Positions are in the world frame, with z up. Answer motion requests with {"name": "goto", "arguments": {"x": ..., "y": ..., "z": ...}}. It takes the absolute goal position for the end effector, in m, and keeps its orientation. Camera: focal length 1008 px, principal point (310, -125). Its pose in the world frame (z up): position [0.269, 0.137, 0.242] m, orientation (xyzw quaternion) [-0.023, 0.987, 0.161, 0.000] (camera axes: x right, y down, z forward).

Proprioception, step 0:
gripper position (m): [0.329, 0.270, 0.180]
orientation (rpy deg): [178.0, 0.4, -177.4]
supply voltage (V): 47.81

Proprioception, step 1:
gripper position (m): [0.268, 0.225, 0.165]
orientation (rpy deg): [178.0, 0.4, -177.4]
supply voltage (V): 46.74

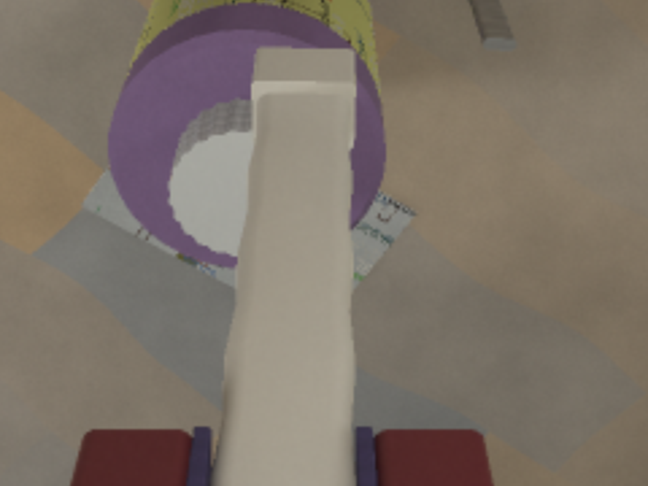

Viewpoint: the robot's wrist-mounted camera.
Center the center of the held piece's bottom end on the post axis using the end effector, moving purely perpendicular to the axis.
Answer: {"name": "goto", "arguments": {"x": 0.238, "y": 0.218, "z": 0.165}}
